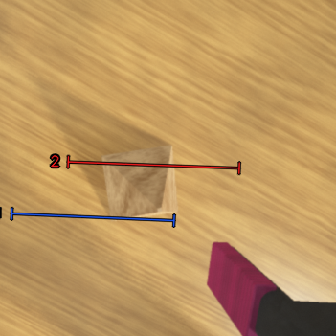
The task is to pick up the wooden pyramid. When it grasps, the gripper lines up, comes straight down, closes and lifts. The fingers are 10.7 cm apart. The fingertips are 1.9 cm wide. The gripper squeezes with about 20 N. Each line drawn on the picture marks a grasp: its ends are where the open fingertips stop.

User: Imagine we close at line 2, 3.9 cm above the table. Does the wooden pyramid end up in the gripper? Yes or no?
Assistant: No
